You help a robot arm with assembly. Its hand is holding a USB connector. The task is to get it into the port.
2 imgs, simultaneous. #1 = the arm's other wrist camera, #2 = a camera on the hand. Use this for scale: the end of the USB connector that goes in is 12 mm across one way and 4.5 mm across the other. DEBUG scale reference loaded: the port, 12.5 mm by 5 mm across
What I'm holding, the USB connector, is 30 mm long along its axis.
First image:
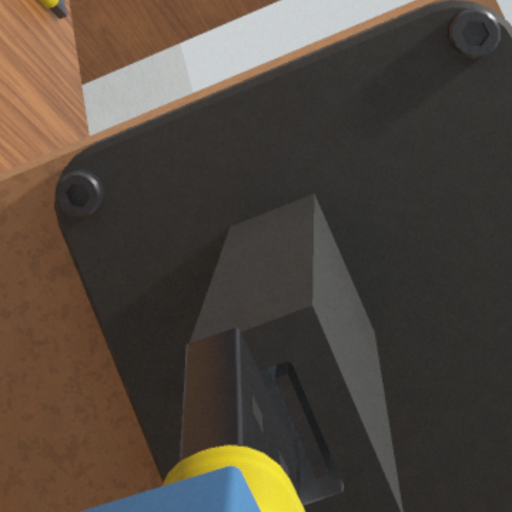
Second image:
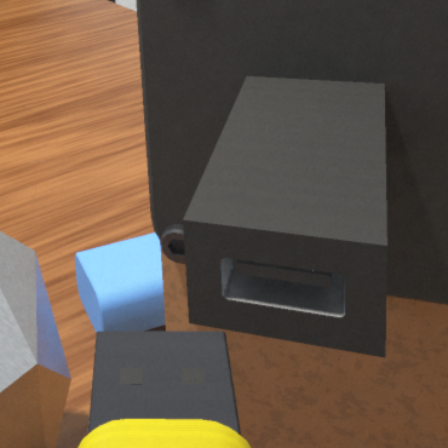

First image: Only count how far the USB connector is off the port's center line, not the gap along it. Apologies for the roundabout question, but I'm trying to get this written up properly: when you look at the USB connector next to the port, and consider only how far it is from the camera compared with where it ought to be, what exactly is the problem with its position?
It's too close to the camera

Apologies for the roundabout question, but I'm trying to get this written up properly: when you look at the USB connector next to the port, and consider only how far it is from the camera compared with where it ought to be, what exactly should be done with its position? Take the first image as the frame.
Move it farther from the camera

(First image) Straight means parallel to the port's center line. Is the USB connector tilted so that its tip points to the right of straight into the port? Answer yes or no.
no

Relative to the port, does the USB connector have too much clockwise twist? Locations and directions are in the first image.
Yes.

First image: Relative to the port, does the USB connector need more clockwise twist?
No.

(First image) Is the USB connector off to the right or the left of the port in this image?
The left

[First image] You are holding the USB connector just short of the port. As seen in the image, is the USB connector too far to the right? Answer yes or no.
No

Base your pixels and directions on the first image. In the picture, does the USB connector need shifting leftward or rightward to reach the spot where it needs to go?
It needs shifting rightward.

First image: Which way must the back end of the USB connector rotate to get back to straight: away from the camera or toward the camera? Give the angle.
Toward the camera, 15°
